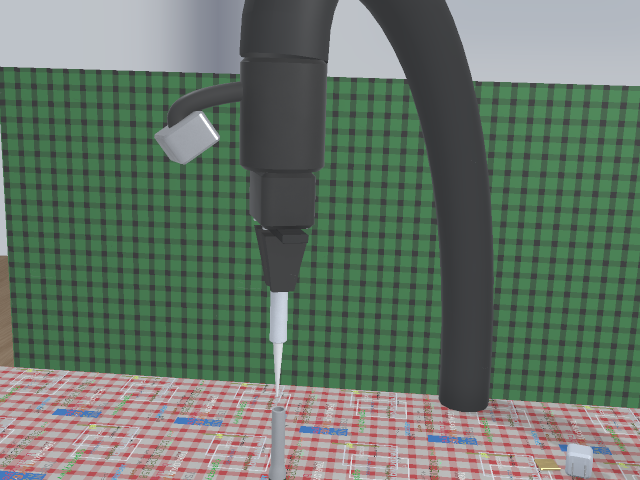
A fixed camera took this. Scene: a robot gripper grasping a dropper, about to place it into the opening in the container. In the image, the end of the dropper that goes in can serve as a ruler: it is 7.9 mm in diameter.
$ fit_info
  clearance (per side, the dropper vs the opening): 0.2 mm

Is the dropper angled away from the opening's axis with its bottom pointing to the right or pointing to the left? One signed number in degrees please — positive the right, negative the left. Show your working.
Bottom at [277, 396]
50 mm back along its center line: [278, 335]
If it were straight, that would be at [278, 335]
The difference has a component of 0.1 px to the right
At about 1.3 px/mm, that's 0.1 / 1.3 = 0.1 mm
Its tail end leans asin(0.1 / 50) = 0° that way
Final answer: 0

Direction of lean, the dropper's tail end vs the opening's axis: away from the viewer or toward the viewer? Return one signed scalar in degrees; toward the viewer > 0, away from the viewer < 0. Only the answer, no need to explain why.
0

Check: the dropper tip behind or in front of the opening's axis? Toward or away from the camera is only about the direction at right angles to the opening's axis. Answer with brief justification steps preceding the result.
Bottom at [277, 396], opening at [278, 409]
Gap along the axis ≈ 17.5 mm
Pushed straight in, it lands at [276, 416]
Its miss has a component of 7.6 px toward the viewer
Scale that way ≈ 0.55 px/mm
Offset = 7.6 / 0.55 = 13.8 mm
Final answer: In front
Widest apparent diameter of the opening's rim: 10 px
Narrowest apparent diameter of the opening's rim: 4 px
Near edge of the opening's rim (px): [278, 411]
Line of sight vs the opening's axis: 65°
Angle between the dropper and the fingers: 0°
